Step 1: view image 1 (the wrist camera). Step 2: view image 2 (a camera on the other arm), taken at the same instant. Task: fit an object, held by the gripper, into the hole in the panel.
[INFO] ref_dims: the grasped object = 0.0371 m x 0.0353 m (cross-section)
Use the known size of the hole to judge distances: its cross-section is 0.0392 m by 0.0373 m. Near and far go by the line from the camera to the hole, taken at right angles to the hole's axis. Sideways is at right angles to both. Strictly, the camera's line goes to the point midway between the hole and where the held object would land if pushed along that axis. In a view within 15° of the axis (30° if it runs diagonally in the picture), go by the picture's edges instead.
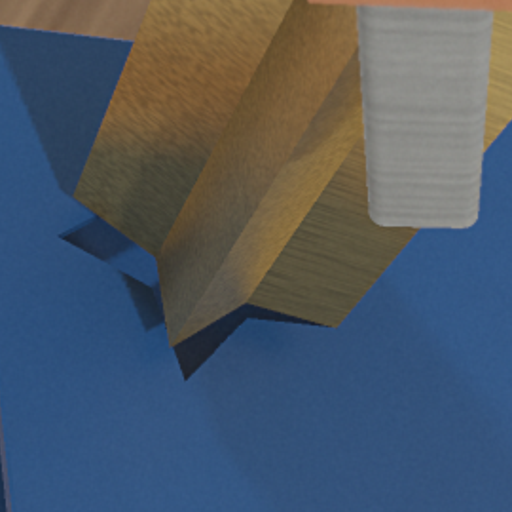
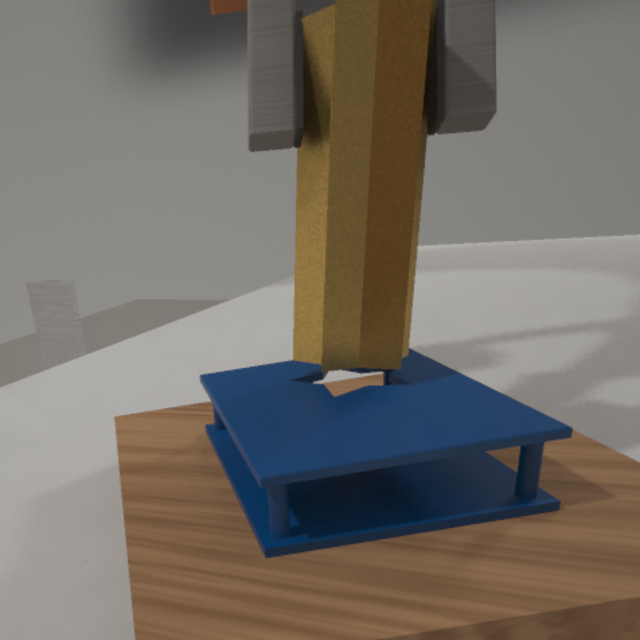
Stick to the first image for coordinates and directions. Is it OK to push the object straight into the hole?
Not yet. Swing the object's tail end 6.3° to the right, pivoting on its leading end. Turn it 12.5° anticlockwise, as seen from its tail end. Then slide it straight in.

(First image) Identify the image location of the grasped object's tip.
[225, 228]

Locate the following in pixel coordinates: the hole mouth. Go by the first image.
[212, 242]

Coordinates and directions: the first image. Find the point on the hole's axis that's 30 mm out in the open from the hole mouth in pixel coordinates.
[299, 149]

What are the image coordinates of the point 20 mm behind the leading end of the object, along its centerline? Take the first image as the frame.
[269, 154]

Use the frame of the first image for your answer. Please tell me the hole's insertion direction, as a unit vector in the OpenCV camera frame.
[-0.55, 0.26, 0.79]

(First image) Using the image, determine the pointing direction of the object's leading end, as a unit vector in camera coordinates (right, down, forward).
[-0.48, 0.34, 0.81]

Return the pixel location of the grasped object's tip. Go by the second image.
[352, 361]

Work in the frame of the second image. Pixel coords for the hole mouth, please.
[352, 376]

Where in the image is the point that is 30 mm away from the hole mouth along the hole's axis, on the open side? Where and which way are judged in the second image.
[352, 281]

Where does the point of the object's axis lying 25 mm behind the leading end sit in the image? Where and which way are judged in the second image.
[356, 280]

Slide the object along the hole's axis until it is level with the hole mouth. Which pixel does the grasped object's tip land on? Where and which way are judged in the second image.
[352, 376]

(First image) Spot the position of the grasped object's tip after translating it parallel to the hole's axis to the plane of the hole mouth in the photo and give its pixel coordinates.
[212, 242]

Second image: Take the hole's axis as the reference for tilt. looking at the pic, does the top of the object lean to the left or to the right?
right

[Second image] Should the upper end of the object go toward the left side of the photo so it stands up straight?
Yes
